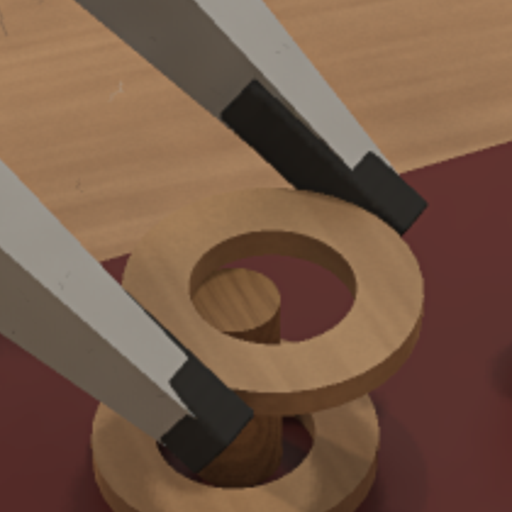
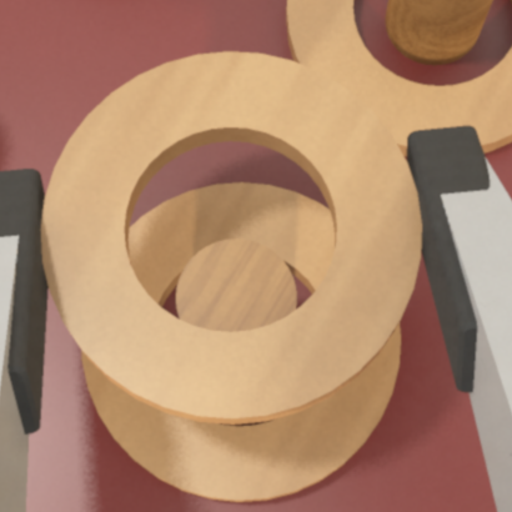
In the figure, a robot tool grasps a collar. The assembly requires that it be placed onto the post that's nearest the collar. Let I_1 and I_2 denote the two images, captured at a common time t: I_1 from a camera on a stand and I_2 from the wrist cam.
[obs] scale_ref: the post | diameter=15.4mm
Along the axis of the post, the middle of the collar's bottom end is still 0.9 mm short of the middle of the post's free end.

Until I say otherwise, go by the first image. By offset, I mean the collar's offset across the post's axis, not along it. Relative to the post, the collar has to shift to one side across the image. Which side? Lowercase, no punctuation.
left

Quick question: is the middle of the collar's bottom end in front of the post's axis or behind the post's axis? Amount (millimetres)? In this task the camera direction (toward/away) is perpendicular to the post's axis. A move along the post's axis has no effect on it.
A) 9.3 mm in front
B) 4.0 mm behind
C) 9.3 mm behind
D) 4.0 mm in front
D

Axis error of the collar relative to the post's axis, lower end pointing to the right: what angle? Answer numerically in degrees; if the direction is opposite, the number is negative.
-1.4

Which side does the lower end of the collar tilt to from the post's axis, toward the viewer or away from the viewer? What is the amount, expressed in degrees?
away, 1.1 deg

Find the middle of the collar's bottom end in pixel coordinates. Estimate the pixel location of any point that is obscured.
[272, 311]

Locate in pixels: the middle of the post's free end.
[231, 299]

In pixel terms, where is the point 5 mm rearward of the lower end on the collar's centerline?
[272, 287]

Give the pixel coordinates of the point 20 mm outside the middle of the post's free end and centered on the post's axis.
[229, 203]

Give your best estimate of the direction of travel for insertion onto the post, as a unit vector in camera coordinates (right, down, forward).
[0.00, 0.78, 0.62]

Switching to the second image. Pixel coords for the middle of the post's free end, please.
[236, 297]

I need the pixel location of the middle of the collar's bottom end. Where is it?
[231, 238]

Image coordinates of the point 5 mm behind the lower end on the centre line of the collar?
[230, 227]

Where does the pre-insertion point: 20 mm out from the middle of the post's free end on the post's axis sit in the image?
[232, 262]

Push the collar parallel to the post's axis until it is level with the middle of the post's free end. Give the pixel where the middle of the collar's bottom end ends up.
[231, 240]

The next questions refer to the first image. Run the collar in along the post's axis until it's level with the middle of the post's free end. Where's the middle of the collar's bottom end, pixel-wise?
[272, 315]

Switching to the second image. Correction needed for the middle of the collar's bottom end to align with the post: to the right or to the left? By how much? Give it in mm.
right, 0.6 mm
